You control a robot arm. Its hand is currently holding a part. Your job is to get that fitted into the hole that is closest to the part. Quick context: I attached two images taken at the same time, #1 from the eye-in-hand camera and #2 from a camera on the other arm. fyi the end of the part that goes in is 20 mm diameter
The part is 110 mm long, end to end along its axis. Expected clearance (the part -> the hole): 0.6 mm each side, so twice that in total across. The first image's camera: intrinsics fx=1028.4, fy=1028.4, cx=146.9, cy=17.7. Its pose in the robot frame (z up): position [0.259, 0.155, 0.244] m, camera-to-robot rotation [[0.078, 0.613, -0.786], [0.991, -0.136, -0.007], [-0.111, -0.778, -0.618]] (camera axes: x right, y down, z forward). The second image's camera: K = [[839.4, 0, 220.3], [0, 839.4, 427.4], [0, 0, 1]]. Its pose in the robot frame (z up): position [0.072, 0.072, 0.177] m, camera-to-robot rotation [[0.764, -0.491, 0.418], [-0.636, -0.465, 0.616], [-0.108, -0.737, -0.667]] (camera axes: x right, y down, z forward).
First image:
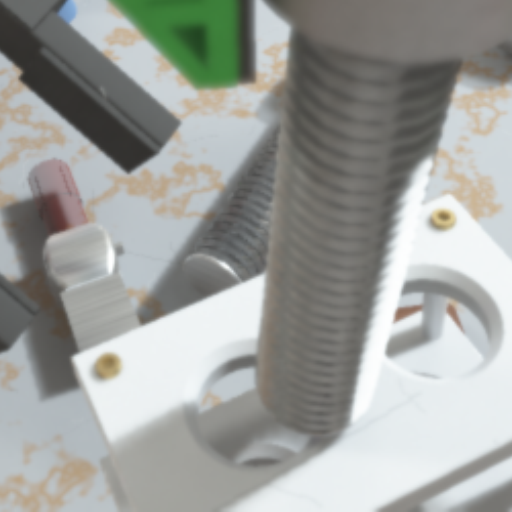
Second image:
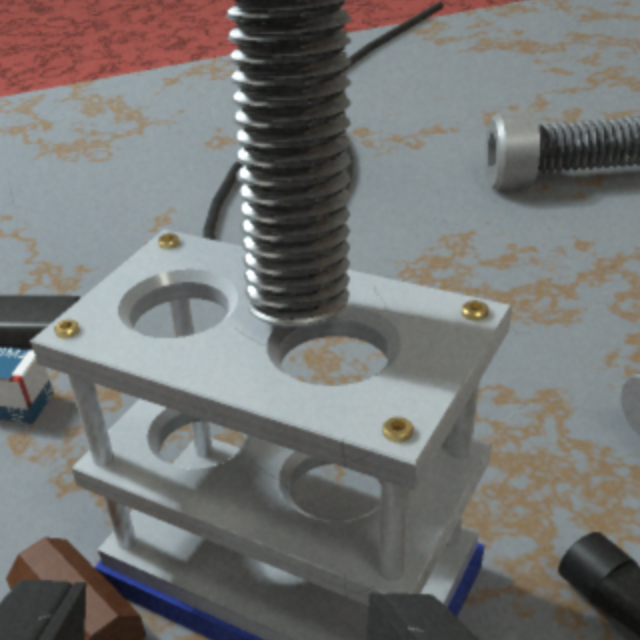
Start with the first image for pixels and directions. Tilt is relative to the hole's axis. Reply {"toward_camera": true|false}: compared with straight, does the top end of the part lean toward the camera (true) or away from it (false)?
{"toward_camera": true}

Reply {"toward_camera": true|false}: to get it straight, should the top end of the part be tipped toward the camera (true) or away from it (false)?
{"toward_camera": false}
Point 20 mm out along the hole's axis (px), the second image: x=331, y=249
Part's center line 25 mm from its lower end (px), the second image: x=293, y=176
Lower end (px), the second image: x=297, y=304

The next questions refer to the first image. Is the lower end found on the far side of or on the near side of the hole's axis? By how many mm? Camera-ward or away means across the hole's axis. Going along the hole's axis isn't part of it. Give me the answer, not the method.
1.0 mm to the far side

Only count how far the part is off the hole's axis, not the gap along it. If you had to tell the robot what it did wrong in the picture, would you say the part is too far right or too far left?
I'd say it's too far right.
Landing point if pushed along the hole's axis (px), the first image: x=312, y=395
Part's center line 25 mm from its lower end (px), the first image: x=326, y=304
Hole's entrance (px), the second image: x=333, y=343
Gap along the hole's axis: 4.1 mm

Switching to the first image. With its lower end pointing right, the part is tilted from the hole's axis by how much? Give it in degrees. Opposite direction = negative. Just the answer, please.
-5

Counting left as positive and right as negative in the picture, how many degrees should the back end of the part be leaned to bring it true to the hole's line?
5°
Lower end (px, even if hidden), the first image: x=312, y=381
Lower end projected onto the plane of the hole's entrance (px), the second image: x=298, y=322
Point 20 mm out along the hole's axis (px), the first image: x=250, y=332
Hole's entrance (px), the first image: x=255, y=401
